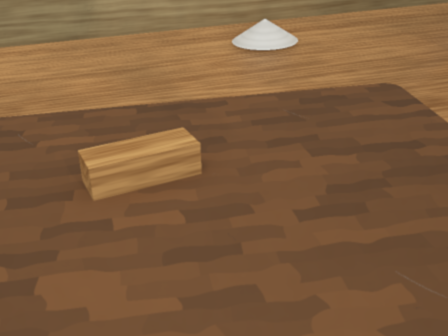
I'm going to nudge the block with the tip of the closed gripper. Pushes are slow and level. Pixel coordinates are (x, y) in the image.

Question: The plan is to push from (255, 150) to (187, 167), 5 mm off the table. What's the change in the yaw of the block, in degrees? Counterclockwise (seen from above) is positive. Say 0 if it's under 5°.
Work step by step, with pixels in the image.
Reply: In the image, it goes mostly left.
The center of mass is at (140, 162). Projected to the push's height, it's at (141, 168).
The push's line passes below the center of mass.
Pushing left, below the center of mass, turns it clockwise.
Answer: -11
